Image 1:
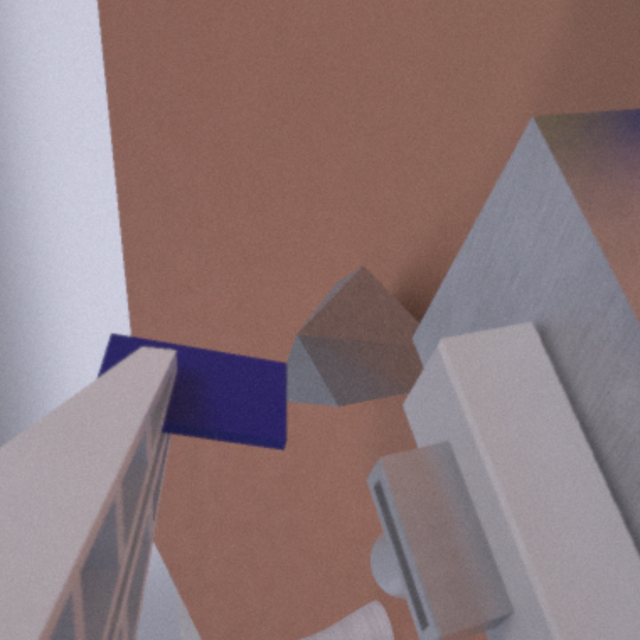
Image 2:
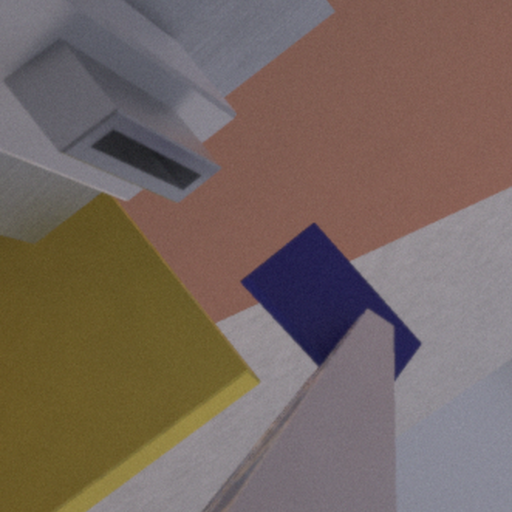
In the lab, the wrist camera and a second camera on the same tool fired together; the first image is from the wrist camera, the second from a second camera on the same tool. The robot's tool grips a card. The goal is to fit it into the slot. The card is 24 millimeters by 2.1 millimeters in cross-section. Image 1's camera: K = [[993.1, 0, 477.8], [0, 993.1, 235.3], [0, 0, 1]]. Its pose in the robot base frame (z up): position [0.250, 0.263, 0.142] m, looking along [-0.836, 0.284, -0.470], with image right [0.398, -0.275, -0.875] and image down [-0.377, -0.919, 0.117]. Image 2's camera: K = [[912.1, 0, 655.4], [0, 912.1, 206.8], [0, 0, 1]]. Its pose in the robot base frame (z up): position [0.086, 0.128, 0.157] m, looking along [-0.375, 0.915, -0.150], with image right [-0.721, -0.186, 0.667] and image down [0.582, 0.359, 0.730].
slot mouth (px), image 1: (400, 553)
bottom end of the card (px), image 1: (286, 404)
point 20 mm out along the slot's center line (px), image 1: (285, 586)
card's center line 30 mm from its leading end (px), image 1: (110, 376)
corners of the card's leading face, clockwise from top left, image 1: (287, 362), (287, 440), (284, 450), (285, 372)
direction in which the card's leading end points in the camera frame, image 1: [0.94, 0.20, 0.28]
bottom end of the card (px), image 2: (279, 249)
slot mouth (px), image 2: (151, 162)
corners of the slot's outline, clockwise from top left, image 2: (89, 146), (113, 128), (202, 175), (183, 190)
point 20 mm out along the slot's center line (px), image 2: (230, 260)
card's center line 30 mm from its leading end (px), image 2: (388, 370)
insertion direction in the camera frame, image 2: [-0.67, -0.73, 0.15]
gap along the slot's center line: 11.1 mm
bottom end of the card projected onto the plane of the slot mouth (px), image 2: (242, 205)
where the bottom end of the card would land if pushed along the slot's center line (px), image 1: (344, 392)

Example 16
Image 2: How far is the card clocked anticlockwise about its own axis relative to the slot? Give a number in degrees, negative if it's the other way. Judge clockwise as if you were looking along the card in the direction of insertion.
28

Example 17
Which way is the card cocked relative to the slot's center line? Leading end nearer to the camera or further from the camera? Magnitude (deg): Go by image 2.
nearer, 22°

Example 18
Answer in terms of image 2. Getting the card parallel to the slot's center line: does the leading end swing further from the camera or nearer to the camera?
further

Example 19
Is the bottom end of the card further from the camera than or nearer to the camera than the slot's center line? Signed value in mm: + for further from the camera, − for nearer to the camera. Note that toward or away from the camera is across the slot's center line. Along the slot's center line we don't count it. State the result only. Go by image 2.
30.3

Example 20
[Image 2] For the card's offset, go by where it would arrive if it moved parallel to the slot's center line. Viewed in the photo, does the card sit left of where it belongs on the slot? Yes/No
No

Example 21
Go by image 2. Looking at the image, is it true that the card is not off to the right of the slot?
No

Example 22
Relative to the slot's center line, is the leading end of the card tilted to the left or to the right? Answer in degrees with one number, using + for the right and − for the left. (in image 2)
-3

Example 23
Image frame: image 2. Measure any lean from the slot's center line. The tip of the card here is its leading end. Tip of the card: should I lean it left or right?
Right.
